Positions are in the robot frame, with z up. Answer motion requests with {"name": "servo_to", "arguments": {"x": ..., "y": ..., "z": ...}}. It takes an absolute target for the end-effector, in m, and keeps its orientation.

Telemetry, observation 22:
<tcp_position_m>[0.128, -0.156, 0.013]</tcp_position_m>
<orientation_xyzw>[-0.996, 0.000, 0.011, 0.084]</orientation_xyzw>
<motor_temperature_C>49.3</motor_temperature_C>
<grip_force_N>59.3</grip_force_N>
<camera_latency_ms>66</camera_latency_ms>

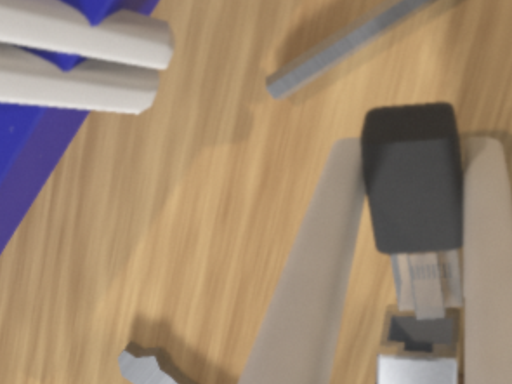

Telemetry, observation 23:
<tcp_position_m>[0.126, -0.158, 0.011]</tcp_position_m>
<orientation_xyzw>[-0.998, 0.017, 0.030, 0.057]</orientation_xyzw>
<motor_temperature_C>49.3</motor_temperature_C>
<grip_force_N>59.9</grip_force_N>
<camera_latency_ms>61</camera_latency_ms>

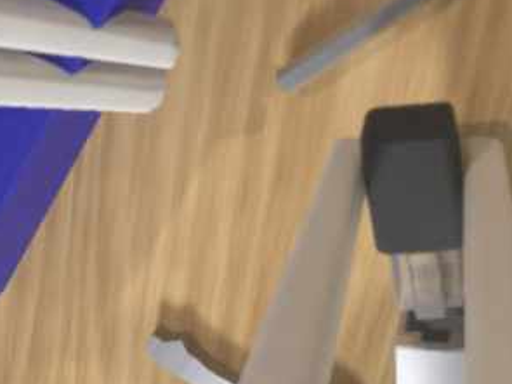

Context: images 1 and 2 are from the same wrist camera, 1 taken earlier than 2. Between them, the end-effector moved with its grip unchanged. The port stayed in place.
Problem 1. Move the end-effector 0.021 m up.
{"name": "servo_to", "arguments": {"x": 0.126, "y": -0.158, "z": 0.032}}

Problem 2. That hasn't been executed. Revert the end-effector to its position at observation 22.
{"name": "servo_to", "arguments": {"x": 0.128, "y": -0.156, "z": 0.013}}
